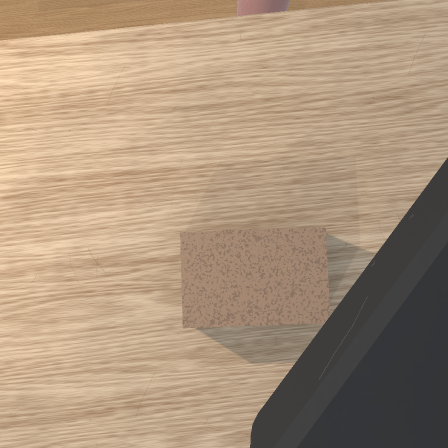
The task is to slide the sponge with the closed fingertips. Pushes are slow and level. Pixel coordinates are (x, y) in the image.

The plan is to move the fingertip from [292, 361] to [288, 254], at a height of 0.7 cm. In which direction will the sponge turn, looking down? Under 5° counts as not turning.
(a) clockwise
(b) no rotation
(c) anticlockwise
c
